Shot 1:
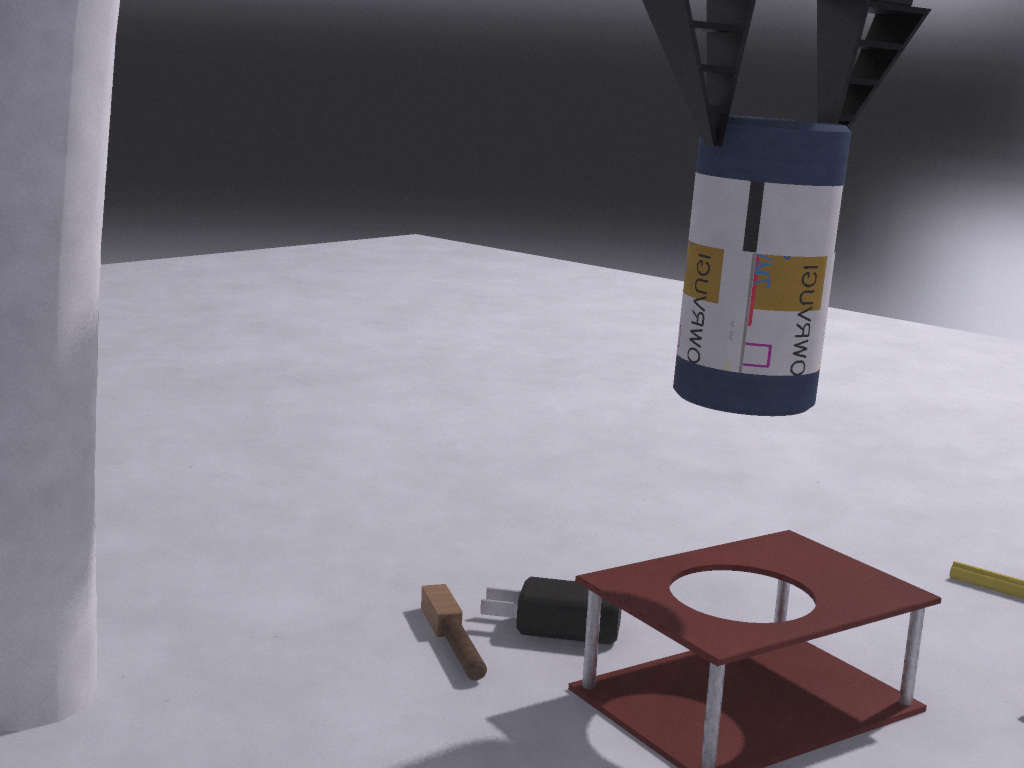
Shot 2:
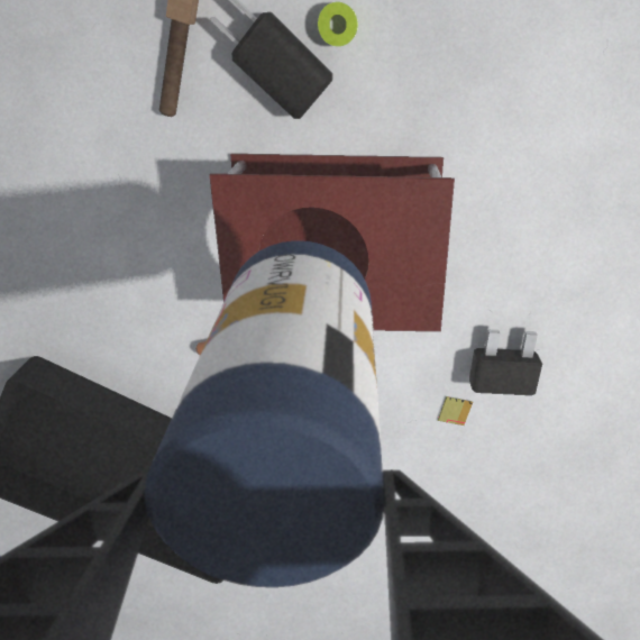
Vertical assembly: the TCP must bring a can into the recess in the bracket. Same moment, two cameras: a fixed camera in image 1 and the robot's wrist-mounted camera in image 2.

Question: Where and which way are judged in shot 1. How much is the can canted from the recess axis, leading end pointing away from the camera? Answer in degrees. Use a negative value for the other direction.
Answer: -1.1
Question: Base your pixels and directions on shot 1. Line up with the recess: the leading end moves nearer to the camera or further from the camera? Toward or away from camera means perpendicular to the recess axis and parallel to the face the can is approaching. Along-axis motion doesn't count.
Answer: Nearer
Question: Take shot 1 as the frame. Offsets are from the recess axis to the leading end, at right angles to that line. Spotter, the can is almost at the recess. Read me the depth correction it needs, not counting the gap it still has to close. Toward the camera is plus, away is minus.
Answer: +9 mm
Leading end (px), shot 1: (742, 399)
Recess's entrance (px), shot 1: (742, 592)
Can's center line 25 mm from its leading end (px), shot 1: (751, 331)
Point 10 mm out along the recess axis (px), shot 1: (744, 566)
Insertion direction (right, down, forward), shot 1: [-0.05, 0.97, 0.24]
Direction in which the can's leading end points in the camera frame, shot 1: [-0.07, 0.97, 0.23]
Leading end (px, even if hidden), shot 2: (301, 305)
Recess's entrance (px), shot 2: (313, 261)
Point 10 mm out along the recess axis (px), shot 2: (311, 269)
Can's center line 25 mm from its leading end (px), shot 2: (295, 339)
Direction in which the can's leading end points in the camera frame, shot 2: [-0.02, -0.47, 0.88]
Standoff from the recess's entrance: 70 mm
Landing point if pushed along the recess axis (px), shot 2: (317, 239)
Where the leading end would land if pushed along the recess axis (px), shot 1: (725, 580)
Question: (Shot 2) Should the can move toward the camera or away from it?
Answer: away
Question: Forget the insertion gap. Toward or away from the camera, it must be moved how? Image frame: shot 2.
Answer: Away from the camera
